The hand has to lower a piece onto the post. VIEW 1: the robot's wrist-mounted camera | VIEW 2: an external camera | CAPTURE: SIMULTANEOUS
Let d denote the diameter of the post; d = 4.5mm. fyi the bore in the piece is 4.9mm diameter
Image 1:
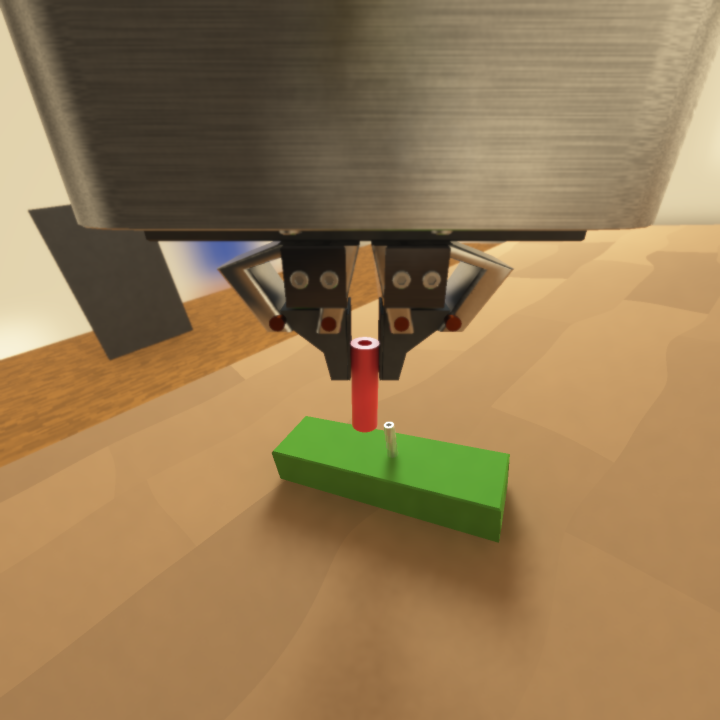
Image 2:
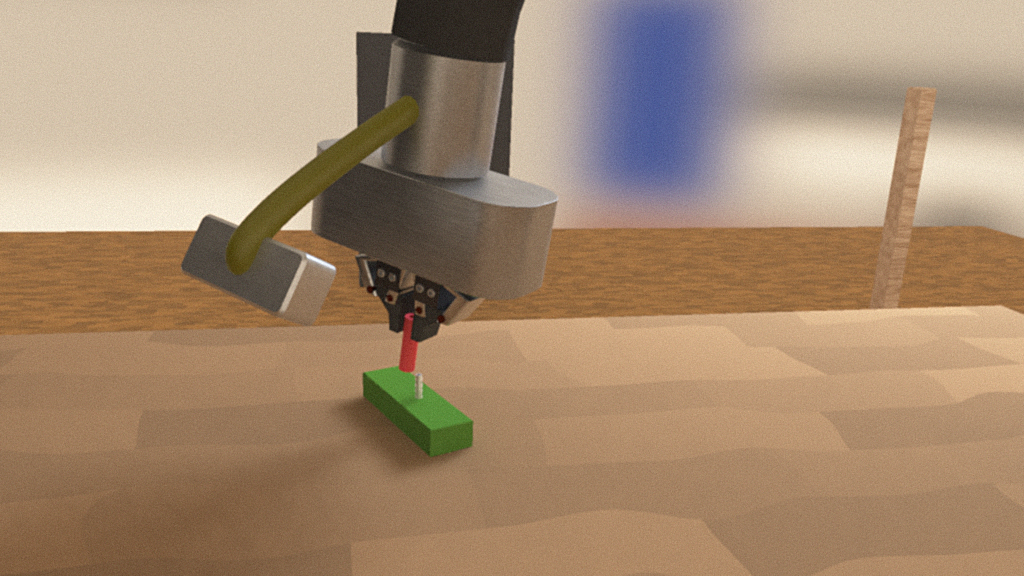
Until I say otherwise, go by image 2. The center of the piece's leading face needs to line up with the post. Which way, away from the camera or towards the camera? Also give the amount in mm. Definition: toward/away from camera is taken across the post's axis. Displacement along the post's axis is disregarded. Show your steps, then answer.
Image 2: lower end at (406, 368), post at (418, 374)
Image 1: lower end at (364, 424), post at (388, 424)
Let g be the gap along the axis, d the offset away from image 2's camera, and s the offset to the right in image 2
s ≈ -7.1 mm
In image 2 it looks 3.3 mm out along the axis: 0.92 g + 0.38 d = 3.3
In image 1 it looks -8.9 mm across the axis (right is positive): -0.6 d + 0.8 s = -8.9
Solving: g = 1.4 mm, d = 5.4 mm
Final answer: 5.4 mm towards
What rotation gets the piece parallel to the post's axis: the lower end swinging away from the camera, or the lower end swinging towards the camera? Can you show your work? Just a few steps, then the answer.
If it were straight, the piece would be seen about 68° from end-on
It's seen about 63° from end-on
Its top leans 68 - 63 = 5° towards the camera, so its lower end points away from the camera
Final answer: Towards
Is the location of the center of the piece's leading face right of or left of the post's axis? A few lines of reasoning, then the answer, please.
Lower end at (406, 368), post at (418, 374)
Gap along the axis ≈ 1.4 mm
Pushed straight on, it lands at (406, 371)
Its miss has a component of 12.3 px left
Scale that way ≈ 1.73 px/mm
Offset = 12.3 / 1.73 = 7.1 mm
Final answer: Left
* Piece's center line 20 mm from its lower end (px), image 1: (364, 378)
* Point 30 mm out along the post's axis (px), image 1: (379, 353)
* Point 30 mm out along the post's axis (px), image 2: (419, 325)
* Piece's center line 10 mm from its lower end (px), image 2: (408, 353)
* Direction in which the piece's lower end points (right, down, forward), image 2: [-0.16, 0.92, 0.35]
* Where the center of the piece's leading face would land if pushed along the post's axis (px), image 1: (365, 427)
